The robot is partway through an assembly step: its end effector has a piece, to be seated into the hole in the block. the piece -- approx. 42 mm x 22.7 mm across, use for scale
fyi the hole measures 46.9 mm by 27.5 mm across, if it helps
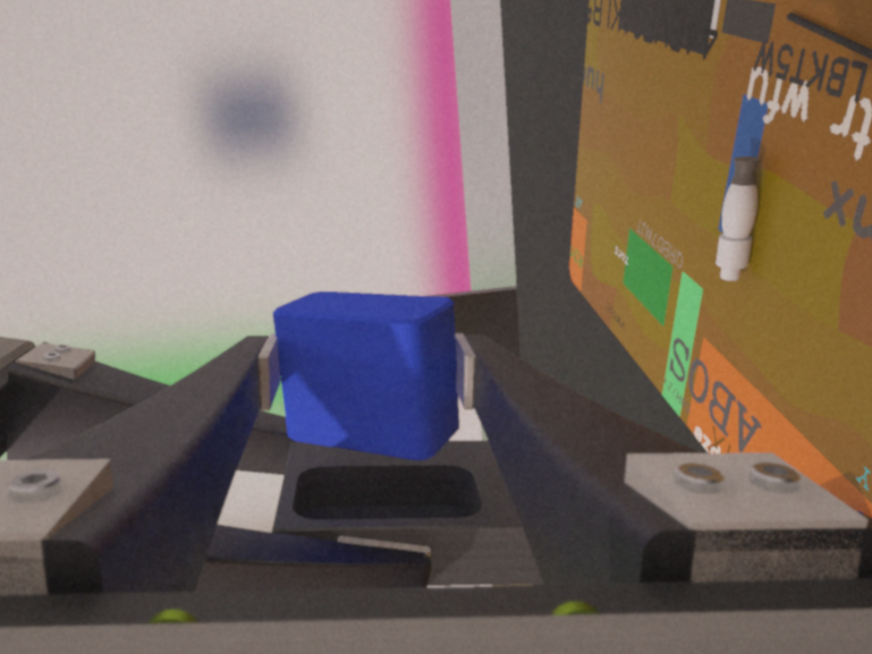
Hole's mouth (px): [386, 490]
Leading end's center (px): [373, 433]
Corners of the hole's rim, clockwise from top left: [299, 466], [469, 464], [486, 517], [289, 520]
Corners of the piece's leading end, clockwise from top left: [286, 439], [329, 409], [460, 427], [427, 462]
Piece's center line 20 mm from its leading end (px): [367, 360]
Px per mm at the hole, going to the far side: 1.9
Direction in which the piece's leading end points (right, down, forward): [0.07, 0.95, 0.30]
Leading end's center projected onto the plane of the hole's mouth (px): [373, 479]
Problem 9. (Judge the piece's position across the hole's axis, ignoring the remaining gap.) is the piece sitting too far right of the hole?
no
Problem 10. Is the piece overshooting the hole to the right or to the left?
left
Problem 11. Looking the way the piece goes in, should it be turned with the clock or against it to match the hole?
Against it
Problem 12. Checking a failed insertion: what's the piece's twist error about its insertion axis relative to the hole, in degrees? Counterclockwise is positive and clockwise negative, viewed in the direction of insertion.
-30°
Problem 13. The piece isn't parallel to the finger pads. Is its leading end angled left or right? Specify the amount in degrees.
5° right
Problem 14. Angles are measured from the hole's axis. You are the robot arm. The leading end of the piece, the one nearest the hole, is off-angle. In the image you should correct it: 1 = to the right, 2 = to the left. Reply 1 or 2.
2
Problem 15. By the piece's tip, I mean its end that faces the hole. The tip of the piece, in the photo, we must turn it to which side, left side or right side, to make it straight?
left
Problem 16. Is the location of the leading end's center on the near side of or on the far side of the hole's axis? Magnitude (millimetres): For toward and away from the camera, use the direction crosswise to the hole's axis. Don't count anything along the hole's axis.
6.1 mm to the far side
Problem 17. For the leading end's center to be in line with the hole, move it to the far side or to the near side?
Near side
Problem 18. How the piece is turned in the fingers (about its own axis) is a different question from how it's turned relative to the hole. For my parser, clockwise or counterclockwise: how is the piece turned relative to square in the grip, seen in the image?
clockwise
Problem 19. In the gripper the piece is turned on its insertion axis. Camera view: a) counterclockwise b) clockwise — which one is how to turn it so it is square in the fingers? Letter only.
a
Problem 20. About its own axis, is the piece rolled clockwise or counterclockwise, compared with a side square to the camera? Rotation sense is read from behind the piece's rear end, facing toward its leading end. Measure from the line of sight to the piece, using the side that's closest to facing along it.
Clockwise
